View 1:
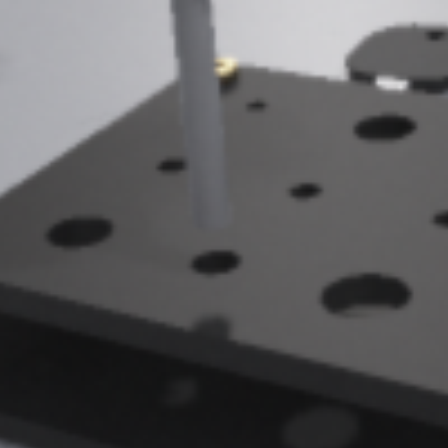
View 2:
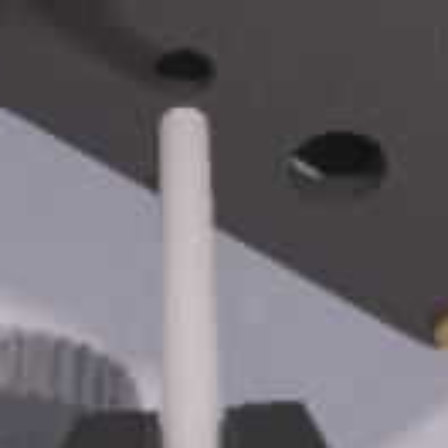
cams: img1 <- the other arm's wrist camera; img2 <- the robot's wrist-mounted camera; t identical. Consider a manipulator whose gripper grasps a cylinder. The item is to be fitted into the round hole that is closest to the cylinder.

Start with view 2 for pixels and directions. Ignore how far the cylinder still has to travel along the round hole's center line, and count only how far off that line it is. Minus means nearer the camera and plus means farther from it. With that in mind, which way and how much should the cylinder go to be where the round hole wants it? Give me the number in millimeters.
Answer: -1.5 mm
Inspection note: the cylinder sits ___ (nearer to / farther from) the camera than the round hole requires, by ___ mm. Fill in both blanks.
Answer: Farther from, 1.5 mm
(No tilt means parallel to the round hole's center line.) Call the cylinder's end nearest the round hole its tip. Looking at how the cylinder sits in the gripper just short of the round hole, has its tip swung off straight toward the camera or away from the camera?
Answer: Its tip has swung 2.3° away from the camera.
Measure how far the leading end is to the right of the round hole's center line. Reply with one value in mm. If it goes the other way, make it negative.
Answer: 0.0
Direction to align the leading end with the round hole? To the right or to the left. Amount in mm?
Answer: 0.0 mm
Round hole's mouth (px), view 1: (215, 262)
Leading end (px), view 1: (211, 222)
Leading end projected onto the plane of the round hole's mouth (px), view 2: (183, 85)
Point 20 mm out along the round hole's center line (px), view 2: (183, 218)
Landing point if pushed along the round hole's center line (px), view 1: (217, 268)
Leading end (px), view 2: (183, 125)
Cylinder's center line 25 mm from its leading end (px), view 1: (192, 14)
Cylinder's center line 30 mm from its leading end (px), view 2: (190, 370)
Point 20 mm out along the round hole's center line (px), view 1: (197, 106)
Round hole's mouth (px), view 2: (183, 73)
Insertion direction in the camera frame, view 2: [-0.06, -0.57, 0.82]
